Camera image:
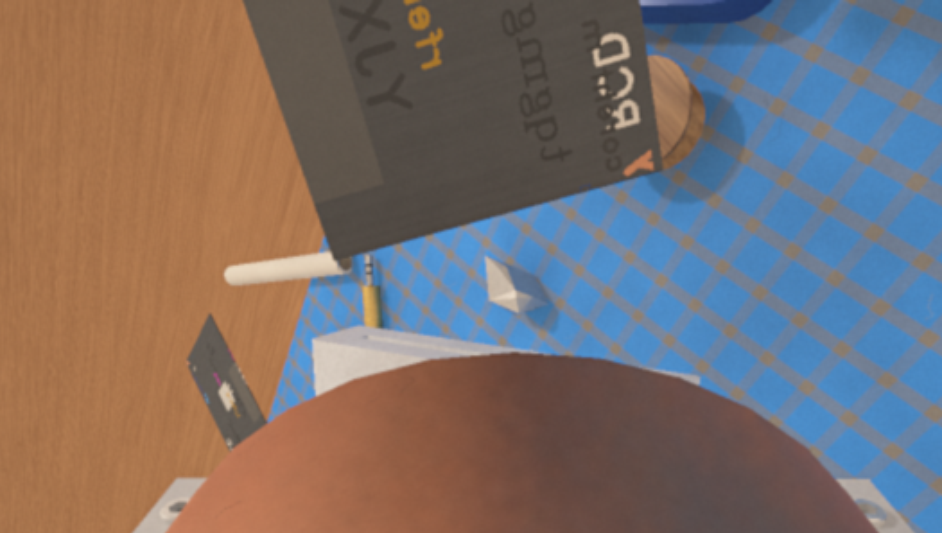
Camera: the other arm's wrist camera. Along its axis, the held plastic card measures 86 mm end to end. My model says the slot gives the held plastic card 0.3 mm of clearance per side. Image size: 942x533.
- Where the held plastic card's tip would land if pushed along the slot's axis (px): (485, 361)
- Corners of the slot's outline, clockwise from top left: (368, 338), (372, 336), (646, 379), (644, 381)
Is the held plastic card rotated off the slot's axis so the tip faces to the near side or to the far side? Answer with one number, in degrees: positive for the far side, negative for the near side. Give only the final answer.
1
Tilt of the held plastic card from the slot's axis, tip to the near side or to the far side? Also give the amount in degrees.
1° to the far side
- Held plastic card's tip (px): (493, 217)
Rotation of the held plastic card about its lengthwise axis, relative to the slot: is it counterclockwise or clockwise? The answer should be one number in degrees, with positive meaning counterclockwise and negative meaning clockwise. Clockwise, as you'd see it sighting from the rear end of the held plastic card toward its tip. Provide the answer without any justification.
21
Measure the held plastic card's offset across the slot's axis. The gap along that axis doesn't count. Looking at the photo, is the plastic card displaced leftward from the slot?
Yes
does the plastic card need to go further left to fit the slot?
no
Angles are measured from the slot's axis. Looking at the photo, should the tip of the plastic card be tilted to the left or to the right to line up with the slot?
To the left.
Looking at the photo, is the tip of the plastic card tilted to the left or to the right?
To the right.
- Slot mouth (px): (496, 357)
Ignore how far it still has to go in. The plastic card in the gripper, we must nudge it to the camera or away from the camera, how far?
Away from the camera, 3 mm.
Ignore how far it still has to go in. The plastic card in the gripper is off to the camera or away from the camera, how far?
To the camera, 3 mm.
